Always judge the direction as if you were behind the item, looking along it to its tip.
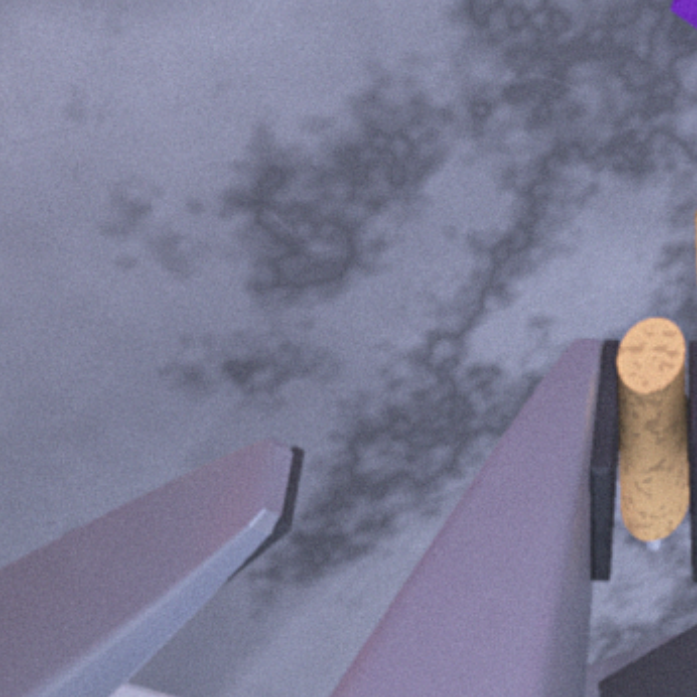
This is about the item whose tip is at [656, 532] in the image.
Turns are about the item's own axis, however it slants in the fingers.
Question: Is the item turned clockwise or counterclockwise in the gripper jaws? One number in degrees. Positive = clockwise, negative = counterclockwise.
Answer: +11

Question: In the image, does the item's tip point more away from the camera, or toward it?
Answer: Away

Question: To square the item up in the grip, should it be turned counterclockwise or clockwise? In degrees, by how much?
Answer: Counterclockwise, 11°
